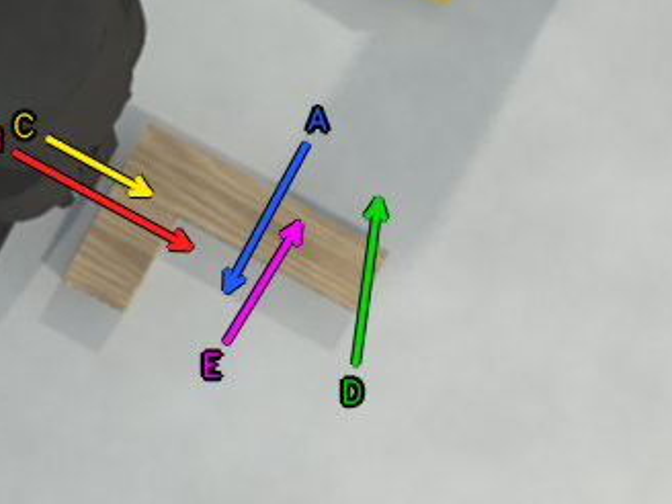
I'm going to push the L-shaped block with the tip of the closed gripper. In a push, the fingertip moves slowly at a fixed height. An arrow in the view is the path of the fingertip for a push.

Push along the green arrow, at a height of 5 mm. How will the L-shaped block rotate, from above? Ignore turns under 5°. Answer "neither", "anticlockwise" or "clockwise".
anticlockwise
